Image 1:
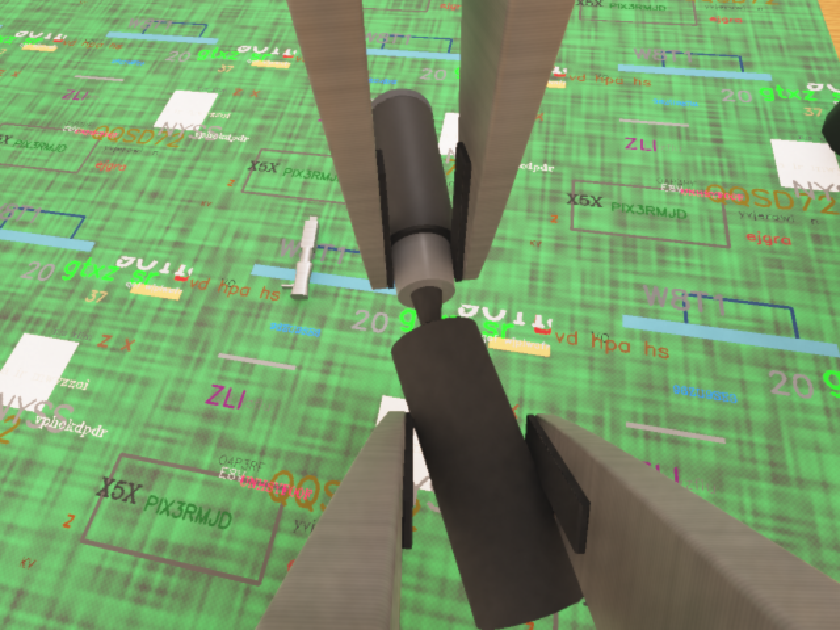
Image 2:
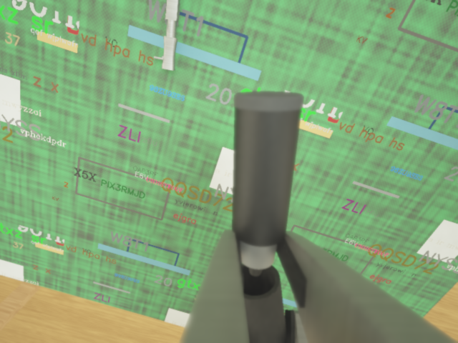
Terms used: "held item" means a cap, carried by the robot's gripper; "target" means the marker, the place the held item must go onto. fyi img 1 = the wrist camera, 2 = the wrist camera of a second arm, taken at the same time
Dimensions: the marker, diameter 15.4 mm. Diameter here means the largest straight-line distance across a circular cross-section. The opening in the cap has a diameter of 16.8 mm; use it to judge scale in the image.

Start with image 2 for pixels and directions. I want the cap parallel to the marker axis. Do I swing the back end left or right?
Left
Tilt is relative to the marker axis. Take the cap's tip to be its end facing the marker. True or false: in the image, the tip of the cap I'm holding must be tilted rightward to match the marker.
True
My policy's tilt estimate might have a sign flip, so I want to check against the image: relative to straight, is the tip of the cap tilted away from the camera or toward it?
The tip is tilted toward the camera.
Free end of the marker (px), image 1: (431, 325)
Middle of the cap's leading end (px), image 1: (433, 339)
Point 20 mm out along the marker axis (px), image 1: (444, 410)
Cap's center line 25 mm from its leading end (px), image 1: (473, 447)
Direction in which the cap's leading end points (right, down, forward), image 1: [-0.29, -0.86, 0.42]
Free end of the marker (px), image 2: (255, 271)
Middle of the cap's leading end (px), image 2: (255, 278)
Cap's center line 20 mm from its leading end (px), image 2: (260, 311)
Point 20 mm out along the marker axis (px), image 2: (252, 306)
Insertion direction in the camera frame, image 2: [0.00, -0.92, -0.40]
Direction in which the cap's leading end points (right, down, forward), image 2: [-0.18, -0.90, -0.40]
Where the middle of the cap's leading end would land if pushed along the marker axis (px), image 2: (255, 271)
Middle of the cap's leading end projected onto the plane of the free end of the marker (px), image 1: (431, 325)
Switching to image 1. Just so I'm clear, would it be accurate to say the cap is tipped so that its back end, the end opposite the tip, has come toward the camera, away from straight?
No
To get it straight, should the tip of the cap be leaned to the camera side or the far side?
Lean it 2° to the far side.
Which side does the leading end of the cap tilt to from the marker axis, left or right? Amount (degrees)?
10 degrees left
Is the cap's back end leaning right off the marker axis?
Yes
